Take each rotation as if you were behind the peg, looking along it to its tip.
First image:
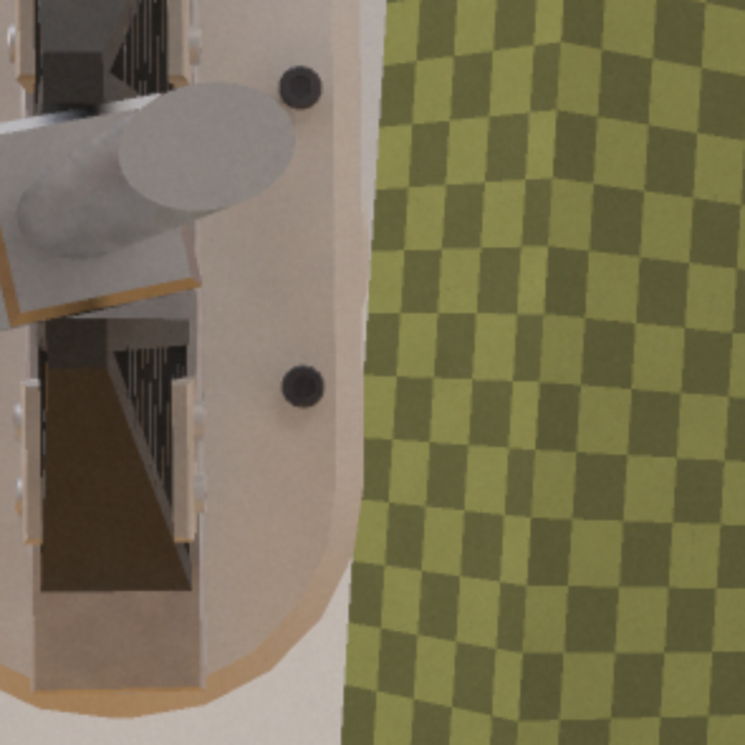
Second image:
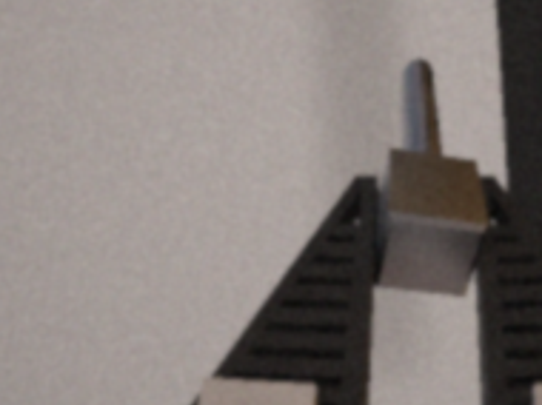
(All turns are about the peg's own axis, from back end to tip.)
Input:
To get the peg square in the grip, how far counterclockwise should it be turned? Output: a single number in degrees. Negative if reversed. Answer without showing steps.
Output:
12

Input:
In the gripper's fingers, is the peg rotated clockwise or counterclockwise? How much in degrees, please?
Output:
Clockwise, 12°

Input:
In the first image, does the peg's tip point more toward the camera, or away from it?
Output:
Toward
